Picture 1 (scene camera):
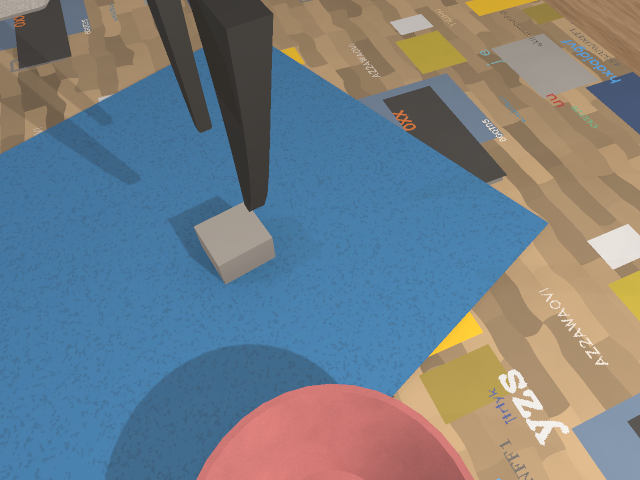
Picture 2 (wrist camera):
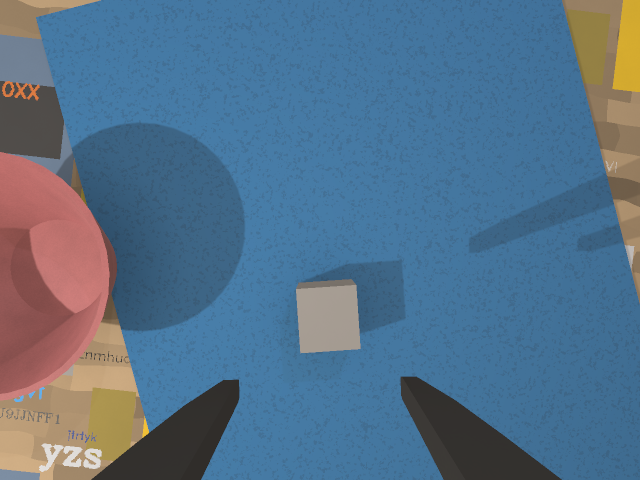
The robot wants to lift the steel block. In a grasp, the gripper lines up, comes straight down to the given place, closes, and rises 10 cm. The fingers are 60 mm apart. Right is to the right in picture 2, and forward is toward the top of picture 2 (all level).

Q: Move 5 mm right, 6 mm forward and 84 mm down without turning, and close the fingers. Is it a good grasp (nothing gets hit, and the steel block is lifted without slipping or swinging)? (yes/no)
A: yes

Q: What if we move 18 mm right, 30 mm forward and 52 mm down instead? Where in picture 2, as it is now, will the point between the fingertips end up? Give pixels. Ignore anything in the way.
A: [351, 283]

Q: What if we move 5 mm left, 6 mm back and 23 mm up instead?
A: [303, 447]
